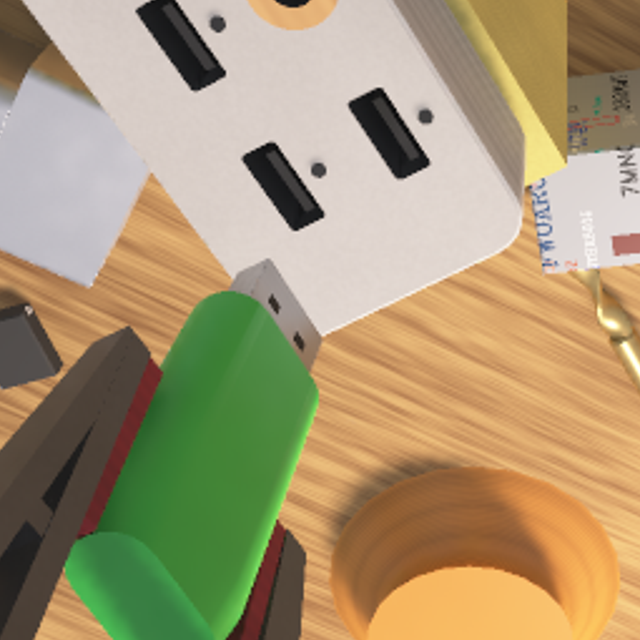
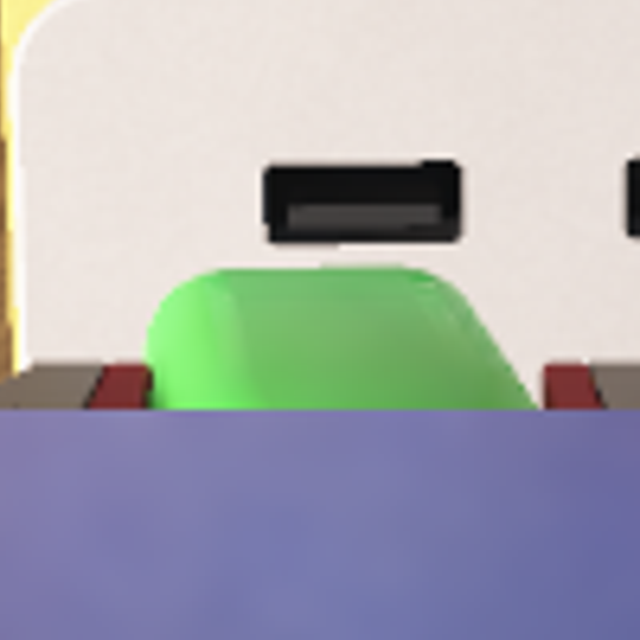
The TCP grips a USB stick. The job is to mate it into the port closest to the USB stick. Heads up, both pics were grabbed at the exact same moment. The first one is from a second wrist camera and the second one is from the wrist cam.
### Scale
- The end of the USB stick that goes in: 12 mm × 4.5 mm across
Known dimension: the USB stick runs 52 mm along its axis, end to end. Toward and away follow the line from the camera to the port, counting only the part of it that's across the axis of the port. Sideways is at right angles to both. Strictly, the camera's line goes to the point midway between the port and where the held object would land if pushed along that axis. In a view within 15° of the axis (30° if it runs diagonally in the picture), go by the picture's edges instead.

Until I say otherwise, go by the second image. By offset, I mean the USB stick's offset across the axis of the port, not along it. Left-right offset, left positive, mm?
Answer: 3.4 mm
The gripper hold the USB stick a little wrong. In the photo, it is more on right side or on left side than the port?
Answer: Left side
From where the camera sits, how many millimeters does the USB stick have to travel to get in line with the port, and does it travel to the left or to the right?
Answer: 3.4 mm, to the right
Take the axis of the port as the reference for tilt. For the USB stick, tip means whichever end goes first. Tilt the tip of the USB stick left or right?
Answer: Right
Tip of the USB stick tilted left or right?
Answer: Left
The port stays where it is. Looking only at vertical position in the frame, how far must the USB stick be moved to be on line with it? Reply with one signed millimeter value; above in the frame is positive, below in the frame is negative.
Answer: +2.9 mm
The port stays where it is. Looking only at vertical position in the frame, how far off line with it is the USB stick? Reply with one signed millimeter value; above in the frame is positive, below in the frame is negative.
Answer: -2.9 mm
